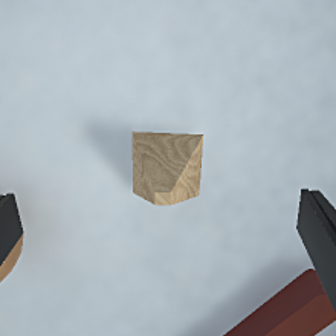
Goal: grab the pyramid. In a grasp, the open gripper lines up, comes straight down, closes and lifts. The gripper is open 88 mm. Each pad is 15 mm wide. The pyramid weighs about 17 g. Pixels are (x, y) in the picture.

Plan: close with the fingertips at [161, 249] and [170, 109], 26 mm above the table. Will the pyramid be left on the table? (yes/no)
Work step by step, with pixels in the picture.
Way in: clear.
The fingers overlap it by 11 mm from their tips.
Width at the pads: 17 mm
Once gripped, the pads press on it about 25° from head-on.
Weight: about 17 g
Center of mass: [165, 173], 1 mm horizontally from the middle of where it's gripped
The pads can hold that.
Answer: no
